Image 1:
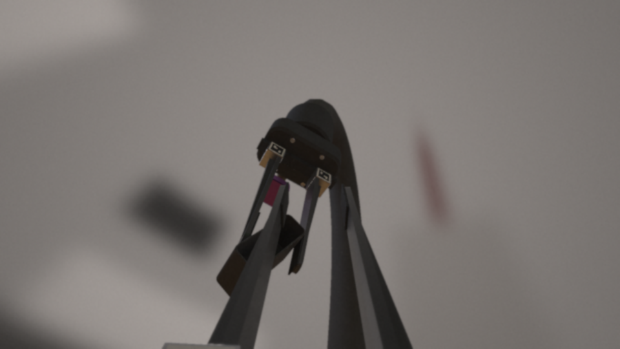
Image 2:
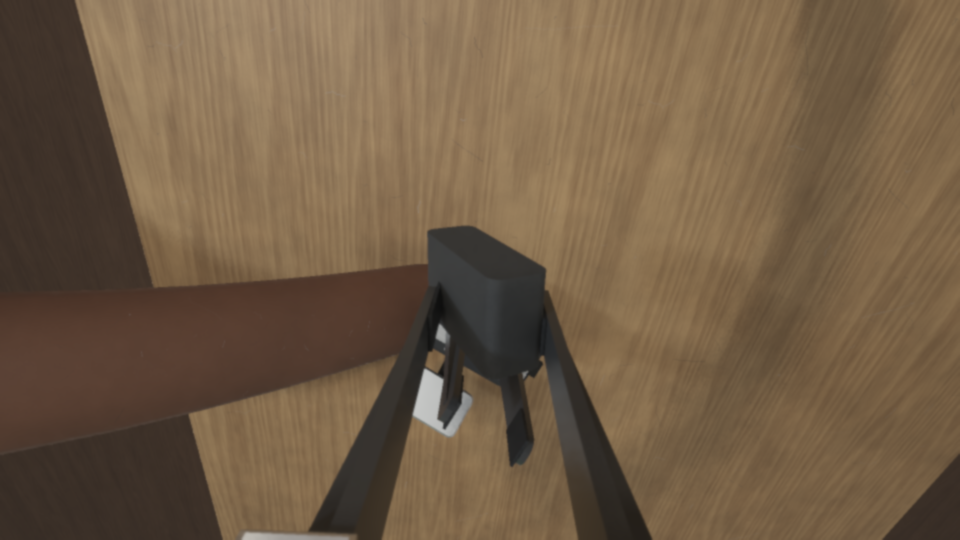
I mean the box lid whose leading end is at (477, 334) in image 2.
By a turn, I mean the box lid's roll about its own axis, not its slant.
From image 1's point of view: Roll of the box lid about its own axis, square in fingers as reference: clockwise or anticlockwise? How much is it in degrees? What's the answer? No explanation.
Clockwise, 28 degrees
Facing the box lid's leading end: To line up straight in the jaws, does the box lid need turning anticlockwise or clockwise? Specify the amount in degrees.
Anticlockwise, 28 degrees
